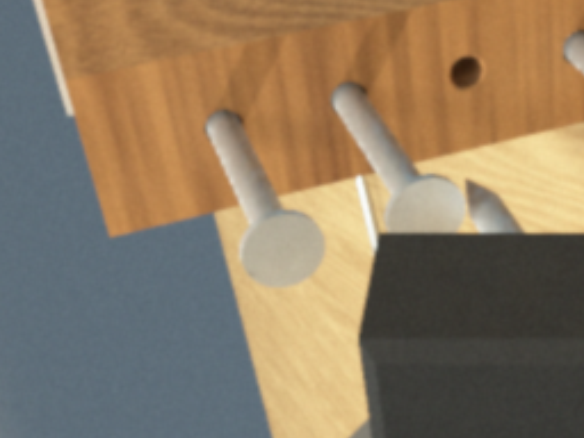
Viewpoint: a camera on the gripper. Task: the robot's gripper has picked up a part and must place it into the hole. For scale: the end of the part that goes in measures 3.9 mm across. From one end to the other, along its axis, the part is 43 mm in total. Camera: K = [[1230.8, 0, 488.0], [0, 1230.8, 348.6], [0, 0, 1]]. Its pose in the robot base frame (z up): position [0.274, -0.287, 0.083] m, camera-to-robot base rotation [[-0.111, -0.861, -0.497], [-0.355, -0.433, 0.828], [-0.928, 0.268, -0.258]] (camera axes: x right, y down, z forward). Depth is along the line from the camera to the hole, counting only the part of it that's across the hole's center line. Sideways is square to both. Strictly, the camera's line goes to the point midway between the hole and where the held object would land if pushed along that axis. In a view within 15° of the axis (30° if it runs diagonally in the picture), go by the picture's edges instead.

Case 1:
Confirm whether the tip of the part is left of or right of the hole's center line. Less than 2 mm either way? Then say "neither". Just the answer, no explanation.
Left
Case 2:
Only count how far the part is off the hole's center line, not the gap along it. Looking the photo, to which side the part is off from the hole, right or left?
Left
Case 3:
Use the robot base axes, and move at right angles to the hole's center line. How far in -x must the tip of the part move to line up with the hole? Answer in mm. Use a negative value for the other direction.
-2
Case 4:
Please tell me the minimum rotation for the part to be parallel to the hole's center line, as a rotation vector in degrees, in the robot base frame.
[1, 0, 0]
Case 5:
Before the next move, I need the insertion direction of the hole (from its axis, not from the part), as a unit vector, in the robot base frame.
[0.17, 0.99, 0.00]
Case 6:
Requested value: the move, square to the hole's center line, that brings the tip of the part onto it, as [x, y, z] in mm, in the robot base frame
[2.0, -0.3, -8.1]
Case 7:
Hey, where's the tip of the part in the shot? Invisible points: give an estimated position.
(466, 180)
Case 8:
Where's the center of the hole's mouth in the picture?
(467, 72)
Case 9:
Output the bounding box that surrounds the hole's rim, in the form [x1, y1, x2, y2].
[450, 56, 483, 88]
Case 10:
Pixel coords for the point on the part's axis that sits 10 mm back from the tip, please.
(498, 226)
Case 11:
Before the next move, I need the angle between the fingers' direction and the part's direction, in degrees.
23
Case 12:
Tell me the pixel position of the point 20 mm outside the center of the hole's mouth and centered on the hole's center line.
(530, 145)
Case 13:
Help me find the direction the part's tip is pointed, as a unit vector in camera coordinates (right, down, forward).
[-0.35, -0.58, 0.74]
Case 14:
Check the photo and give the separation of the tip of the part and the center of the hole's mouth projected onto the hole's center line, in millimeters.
21
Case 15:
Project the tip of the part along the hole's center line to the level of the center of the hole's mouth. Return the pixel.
(407, 101)
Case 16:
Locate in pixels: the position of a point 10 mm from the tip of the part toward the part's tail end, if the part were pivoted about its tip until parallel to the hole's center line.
(500, 225)
